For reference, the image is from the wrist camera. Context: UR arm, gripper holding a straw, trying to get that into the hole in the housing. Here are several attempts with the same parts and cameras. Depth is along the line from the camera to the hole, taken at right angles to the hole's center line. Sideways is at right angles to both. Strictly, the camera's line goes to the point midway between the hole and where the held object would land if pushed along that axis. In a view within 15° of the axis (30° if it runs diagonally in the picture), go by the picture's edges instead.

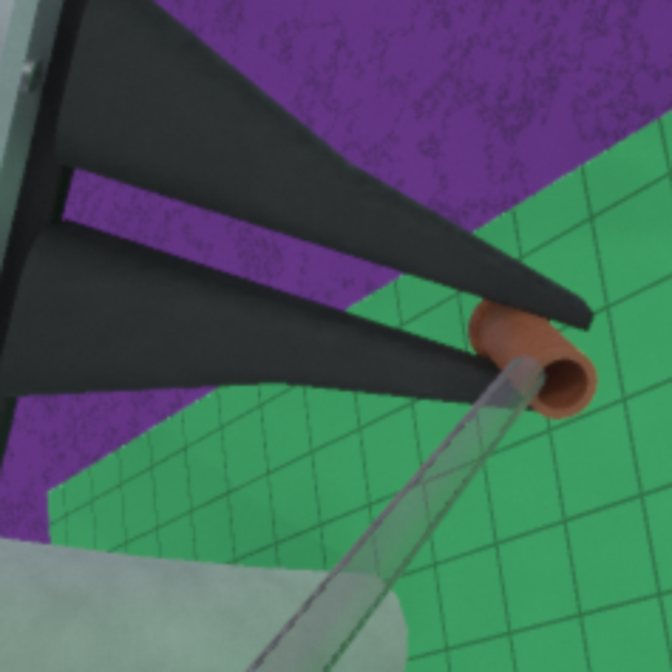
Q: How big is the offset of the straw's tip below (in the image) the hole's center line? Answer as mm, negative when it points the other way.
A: -1.8
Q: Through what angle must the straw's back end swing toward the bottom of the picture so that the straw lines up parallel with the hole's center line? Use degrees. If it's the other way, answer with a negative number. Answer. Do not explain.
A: -2.2
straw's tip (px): (525, 375)
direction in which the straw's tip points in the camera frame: [0.41, -0.38, 0.83]

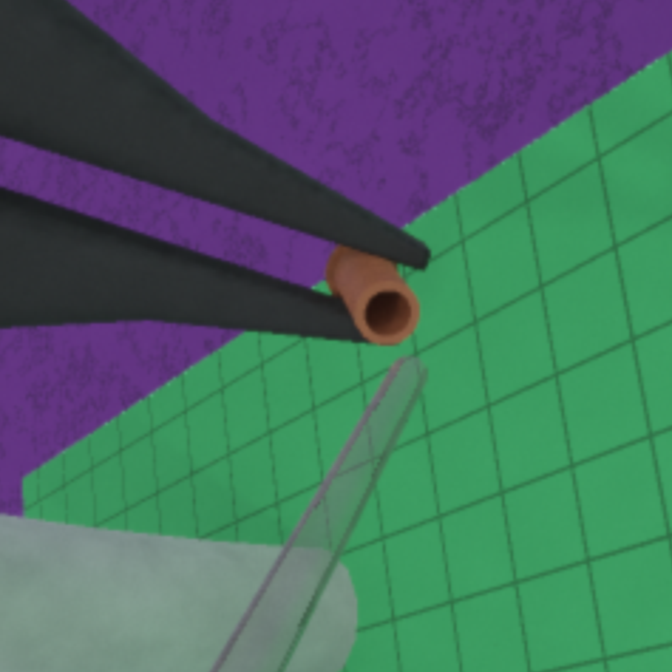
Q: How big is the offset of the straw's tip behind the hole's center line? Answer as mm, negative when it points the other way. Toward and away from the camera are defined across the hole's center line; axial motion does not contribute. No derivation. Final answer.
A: +3.2
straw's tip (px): (409, 374)
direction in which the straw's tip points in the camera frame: [0.27, -0.39, 0.88]
